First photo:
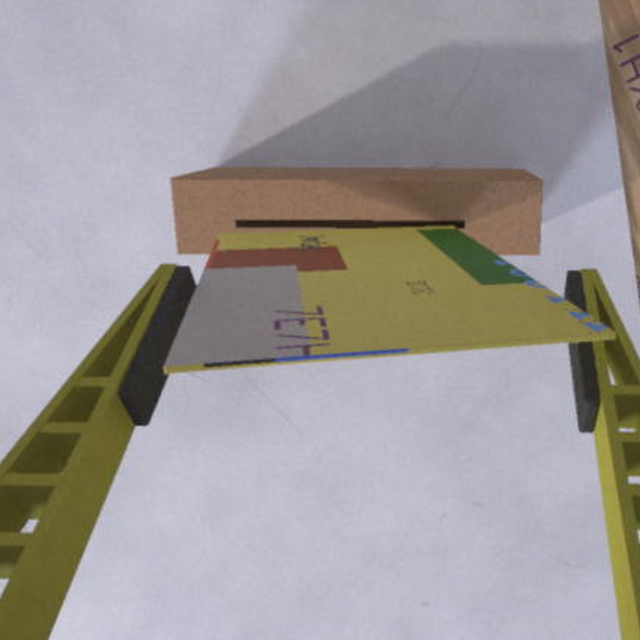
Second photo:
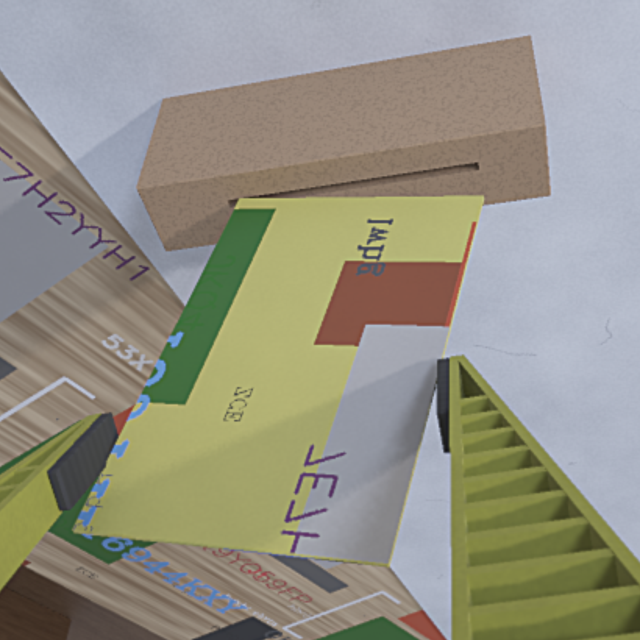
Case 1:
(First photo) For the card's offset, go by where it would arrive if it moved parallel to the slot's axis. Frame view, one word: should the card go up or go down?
up
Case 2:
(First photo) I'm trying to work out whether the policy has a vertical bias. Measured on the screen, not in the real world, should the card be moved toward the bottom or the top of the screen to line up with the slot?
Top
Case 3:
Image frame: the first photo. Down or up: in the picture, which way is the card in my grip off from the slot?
down
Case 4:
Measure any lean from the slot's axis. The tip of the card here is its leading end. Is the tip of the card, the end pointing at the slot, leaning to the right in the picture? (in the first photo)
No
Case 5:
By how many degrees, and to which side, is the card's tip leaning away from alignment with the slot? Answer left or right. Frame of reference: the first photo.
12 degrees, left
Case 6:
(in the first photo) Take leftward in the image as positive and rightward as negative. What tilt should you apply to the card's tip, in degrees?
-12°
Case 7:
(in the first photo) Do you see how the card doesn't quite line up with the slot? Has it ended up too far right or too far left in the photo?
It's ended up too far left.
